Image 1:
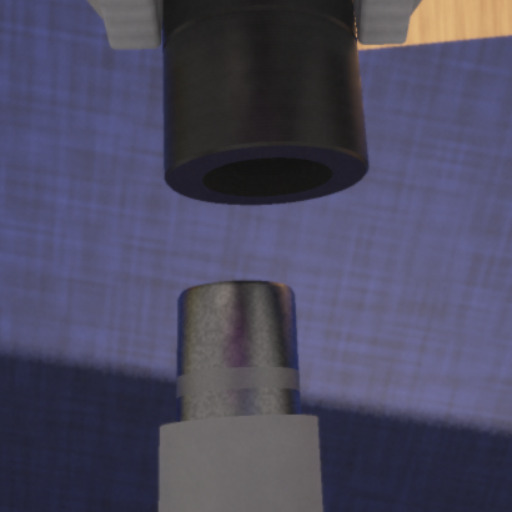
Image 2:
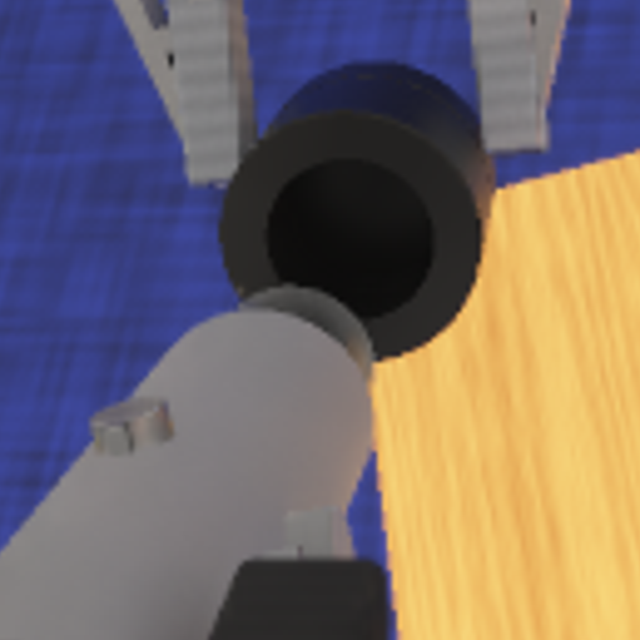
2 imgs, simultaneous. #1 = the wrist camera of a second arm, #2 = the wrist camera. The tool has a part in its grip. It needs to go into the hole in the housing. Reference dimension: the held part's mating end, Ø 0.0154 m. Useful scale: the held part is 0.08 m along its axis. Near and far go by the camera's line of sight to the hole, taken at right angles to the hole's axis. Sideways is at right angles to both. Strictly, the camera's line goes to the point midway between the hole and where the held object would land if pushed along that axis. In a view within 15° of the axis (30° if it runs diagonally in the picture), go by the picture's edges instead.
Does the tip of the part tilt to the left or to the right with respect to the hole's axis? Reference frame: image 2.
right
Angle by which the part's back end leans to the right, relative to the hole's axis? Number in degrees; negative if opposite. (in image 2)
-2
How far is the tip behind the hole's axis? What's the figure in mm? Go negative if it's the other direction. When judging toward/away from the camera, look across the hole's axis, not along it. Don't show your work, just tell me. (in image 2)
9
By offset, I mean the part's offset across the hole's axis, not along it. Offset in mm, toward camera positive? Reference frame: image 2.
-9 mm
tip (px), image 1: (236, 293)
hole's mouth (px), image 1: (268, 178)
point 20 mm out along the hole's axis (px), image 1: (276, 336)
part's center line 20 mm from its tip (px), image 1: (240, 454)
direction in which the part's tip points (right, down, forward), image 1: [-0.07, -0.92, 0.38]
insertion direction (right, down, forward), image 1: [-0.08, -0.94, 0.33]
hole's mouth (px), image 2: (350, 241)
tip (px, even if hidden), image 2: (295, 362)
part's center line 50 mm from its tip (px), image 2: (166, 577)
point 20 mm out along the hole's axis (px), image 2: (322, 302)
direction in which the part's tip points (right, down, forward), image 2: [0.02, -0.30, 0.95]
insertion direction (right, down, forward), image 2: [0.00, -0.35, 0.94]
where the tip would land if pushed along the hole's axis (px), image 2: (315, 318)
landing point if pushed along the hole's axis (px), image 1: (232, 196)
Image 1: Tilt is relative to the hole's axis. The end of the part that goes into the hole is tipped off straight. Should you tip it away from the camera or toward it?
toward
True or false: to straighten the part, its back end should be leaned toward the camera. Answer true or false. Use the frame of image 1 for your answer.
false
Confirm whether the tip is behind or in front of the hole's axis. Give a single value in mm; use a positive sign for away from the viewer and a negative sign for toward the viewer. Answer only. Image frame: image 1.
8
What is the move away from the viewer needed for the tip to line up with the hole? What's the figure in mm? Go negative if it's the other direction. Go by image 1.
-8
